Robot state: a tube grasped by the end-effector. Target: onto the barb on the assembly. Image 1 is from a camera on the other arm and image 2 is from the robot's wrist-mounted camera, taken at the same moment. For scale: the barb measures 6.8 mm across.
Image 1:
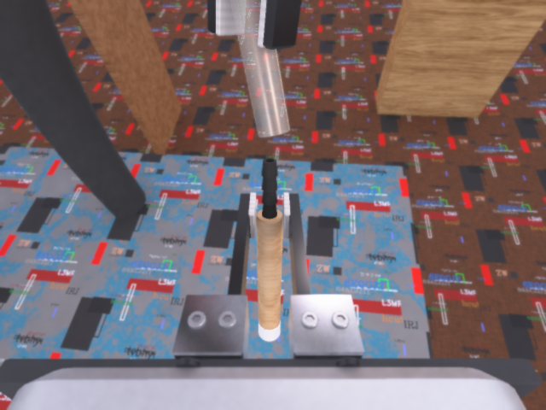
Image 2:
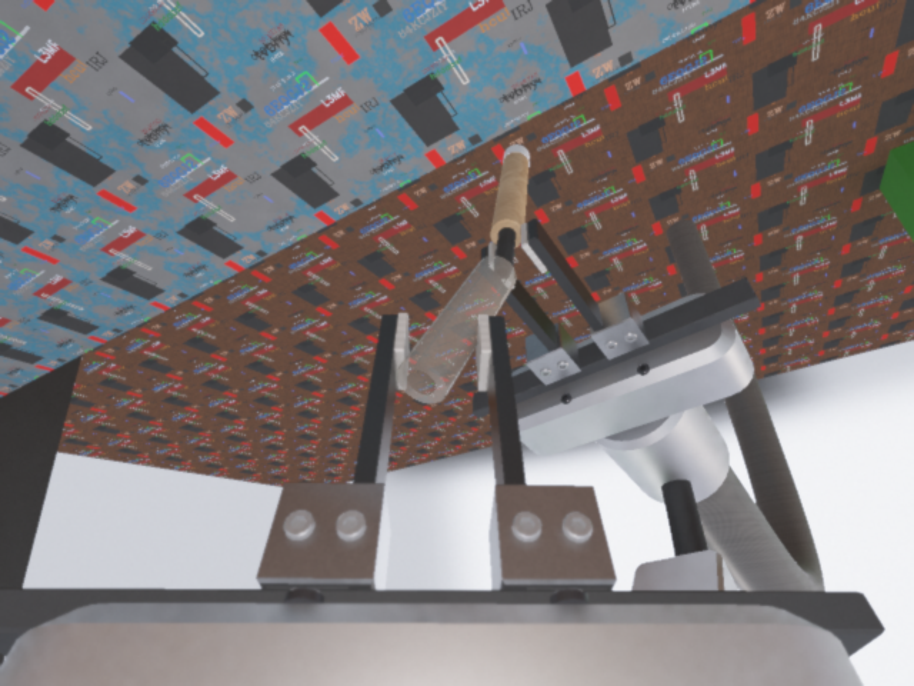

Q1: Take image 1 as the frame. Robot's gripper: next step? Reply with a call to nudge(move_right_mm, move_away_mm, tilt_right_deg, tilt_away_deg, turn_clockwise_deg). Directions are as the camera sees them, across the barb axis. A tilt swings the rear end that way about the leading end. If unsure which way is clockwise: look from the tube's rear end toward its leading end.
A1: nudge(-1.7, -4.9, 11, -10, 0)
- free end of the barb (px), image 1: [269, 160]
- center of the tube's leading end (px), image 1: [274, 133]
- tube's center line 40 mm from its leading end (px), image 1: [252, 17]
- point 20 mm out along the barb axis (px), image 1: [269, 108]
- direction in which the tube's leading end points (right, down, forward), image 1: [0.19, 0.91, 0.36]
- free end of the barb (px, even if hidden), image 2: [502, 272]
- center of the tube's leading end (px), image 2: [496, 273]
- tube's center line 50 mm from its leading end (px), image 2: [425, 376]
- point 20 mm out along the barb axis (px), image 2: [498, 308]
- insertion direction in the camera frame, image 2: [0.13, -0.63, 0.77]
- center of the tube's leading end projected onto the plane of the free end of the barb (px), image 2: [498, 258]
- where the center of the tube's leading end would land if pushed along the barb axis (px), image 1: [274, 155]
